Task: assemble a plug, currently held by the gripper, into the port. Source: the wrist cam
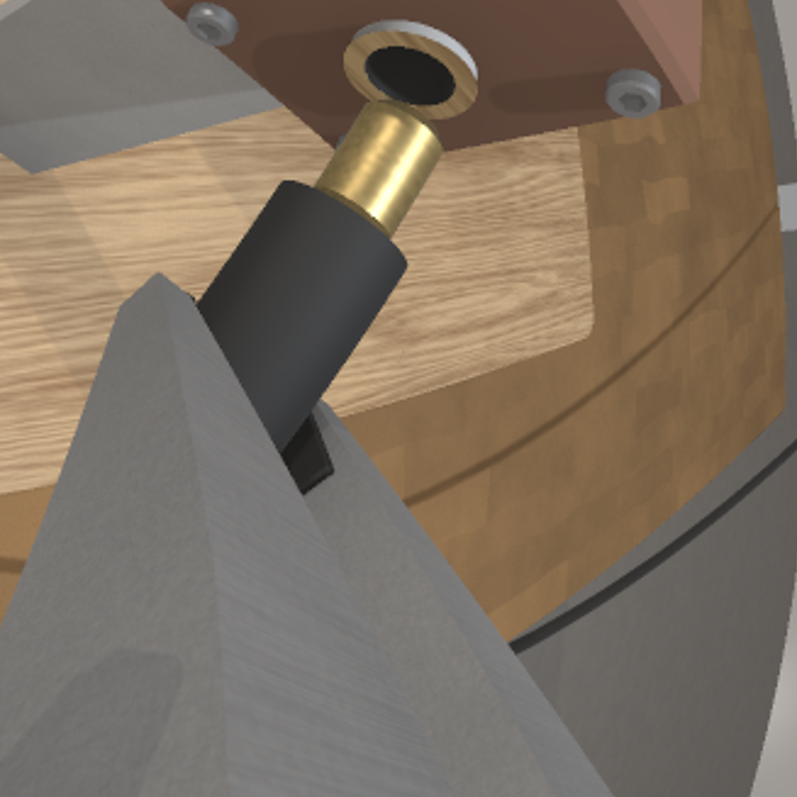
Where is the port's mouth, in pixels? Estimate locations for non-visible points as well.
(409, 77)
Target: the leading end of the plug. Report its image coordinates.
(410, 119)
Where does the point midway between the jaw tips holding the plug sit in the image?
(229, 351)
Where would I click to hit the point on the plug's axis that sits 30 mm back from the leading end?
(257, 353)
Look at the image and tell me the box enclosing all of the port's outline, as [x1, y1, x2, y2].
[364, 46, 455, 105]
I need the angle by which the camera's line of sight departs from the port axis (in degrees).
55°
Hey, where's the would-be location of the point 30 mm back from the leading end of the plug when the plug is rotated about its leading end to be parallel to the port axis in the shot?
(324, 377)
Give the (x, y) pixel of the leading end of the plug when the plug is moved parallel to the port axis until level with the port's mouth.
(419, 85)
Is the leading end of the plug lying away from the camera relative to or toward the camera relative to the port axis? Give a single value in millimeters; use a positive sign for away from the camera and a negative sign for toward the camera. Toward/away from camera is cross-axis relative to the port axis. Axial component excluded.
1.1
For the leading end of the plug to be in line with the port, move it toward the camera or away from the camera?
toward
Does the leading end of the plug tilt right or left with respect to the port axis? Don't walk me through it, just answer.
right
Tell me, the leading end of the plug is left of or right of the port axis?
right
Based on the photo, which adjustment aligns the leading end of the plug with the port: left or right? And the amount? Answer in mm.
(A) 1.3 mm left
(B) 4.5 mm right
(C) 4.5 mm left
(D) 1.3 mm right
A
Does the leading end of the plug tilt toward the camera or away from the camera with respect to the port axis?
toward
